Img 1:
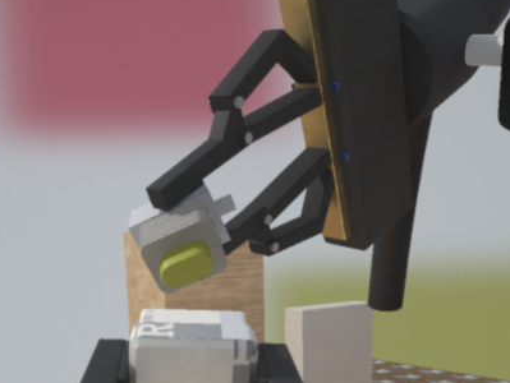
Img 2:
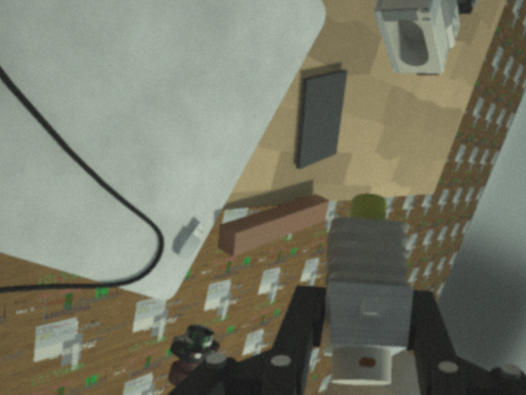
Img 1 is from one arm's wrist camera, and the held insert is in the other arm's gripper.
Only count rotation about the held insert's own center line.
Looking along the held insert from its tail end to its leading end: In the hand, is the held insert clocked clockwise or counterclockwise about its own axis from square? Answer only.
clockwise
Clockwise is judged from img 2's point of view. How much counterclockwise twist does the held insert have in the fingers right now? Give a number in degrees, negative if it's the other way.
-6
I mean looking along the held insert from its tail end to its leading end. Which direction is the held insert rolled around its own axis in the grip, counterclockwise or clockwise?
clockwise
